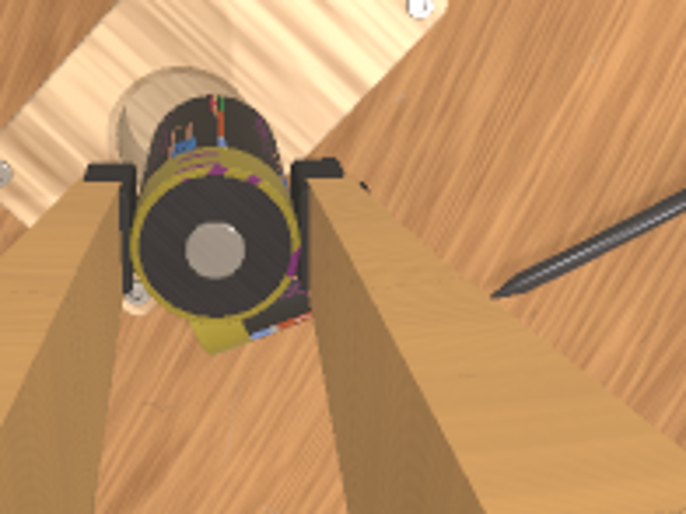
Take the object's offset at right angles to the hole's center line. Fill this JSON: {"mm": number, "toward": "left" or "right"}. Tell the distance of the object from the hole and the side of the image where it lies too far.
{"mm": 6.7, "toward": "right"}
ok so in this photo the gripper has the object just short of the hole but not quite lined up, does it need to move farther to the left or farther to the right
farther to the left
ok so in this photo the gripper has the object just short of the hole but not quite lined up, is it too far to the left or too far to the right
too far to the right
